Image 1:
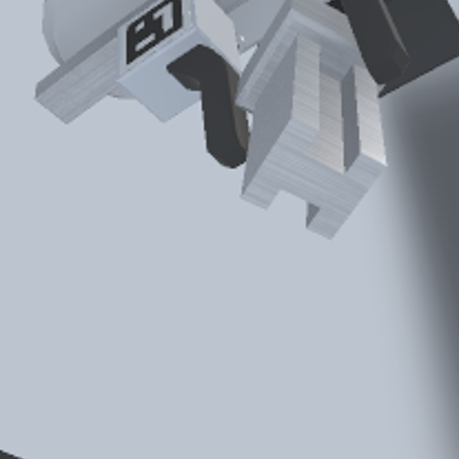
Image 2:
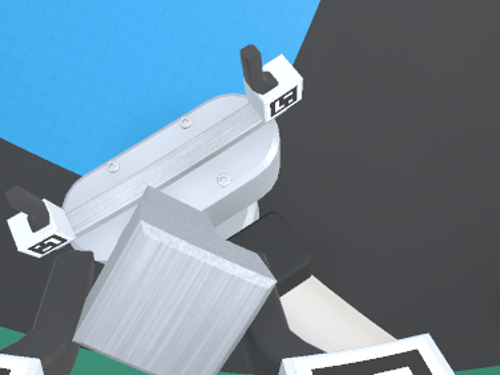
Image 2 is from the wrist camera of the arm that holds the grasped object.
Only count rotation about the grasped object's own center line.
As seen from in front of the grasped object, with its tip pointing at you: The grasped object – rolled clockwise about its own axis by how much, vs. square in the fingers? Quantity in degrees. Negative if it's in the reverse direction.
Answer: -28
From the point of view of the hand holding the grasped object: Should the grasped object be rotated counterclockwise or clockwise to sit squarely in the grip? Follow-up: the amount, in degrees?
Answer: 28° counterclockwise
